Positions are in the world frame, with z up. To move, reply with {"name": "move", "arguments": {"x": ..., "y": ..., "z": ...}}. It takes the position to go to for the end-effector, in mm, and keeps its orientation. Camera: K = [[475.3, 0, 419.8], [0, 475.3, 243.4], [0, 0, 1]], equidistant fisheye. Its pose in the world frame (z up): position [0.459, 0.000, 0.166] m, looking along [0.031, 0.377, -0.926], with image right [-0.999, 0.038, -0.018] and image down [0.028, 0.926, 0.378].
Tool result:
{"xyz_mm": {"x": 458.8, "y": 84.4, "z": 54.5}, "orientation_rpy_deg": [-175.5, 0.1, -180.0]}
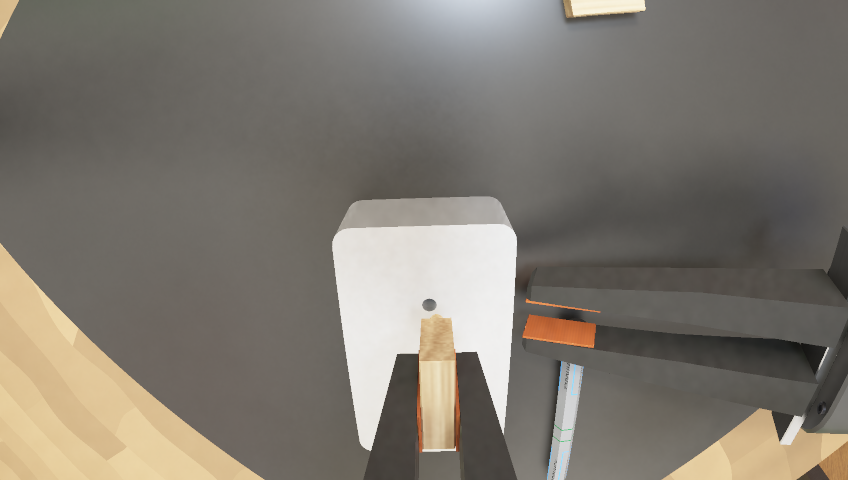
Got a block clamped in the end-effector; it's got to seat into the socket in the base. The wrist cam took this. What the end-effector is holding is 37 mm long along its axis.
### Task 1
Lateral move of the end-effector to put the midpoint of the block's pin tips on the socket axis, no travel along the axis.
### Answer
{"name": "move", "arguments": {"x": 461.0, "y": 84.2, "z": 54.5}}
